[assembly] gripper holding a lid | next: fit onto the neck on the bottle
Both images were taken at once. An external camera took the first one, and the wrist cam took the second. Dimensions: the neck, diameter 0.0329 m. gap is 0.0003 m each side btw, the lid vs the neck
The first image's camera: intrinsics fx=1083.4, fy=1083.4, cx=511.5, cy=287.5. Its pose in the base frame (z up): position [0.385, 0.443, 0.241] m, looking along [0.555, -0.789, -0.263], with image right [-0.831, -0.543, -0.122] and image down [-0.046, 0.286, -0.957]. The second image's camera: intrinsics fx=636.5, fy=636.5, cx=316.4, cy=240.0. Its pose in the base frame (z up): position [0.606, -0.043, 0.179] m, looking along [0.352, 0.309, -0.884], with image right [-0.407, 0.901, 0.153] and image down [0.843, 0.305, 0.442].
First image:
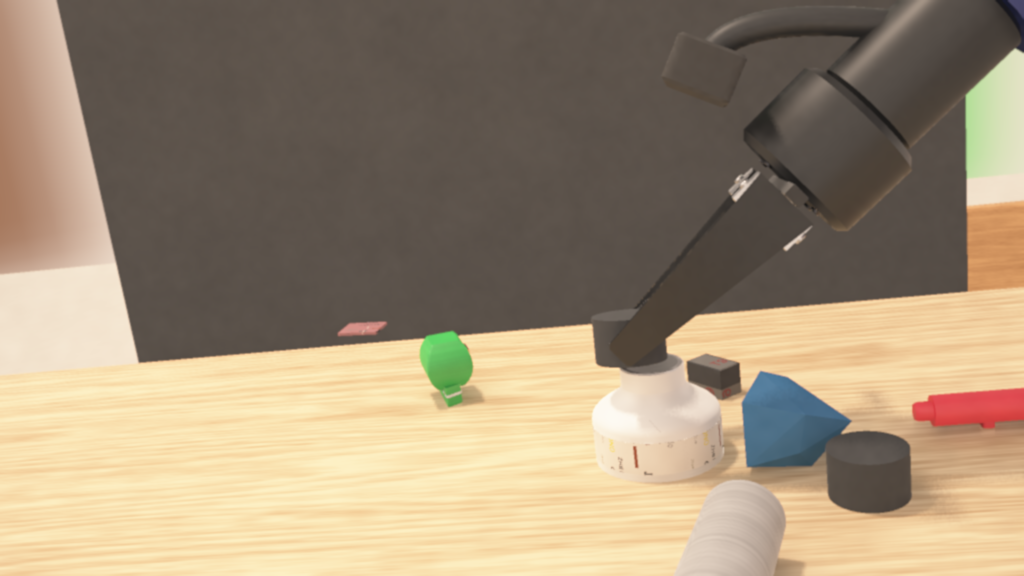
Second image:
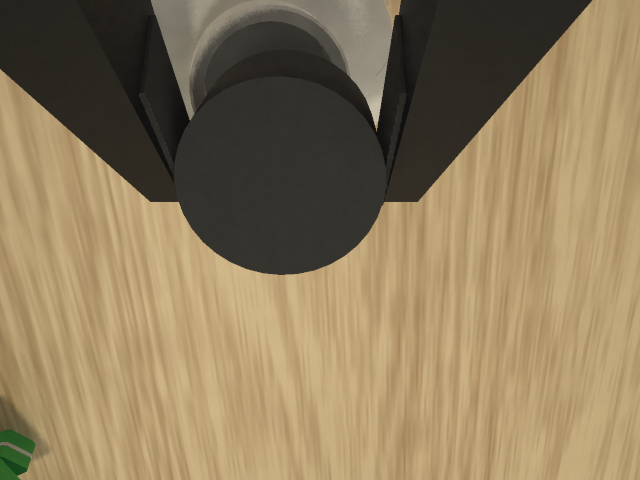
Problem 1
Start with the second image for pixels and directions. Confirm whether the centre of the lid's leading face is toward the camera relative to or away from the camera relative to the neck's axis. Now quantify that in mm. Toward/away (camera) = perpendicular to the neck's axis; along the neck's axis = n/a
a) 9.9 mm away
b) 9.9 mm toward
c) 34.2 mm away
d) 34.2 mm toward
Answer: a
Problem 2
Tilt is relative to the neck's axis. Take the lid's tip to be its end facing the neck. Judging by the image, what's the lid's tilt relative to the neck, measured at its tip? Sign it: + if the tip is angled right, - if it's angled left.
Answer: 8.4°
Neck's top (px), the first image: [651, 363]
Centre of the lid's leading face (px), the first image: [631, 360]
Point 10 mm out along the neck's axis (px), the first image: [649, 344]
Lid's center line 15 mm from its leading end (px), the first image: [628, 331]
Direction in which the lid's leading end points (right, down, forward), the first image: [0.10, 0.99, 0.11]
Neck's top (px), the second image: [271, 90]
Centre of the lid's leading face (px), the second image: [286, 140]
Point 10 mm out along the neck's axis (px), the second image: [276, 103]
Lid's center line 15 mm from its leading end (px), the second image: [282, 165]
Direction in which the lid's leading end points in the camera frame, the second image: [0.00, -0.45, 0.89]
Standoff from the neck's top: 2.9 mm
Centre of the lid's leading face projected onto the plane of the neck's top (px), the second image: [284, 136]
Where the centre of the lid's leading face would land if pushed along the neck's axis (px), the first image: [632, 365]
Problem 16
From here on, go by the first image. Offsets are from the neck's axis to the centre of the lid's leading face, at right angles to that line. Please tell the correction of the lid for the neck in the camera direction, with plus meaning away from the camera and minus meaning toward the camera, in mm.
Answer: +1.7 mm
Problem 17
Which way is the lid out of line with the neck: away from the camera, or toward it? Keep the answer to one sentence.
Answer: It is out of line toward the camera.
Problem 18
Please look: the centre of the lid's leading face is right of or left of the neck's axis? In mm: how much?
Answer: 9.8 mm left
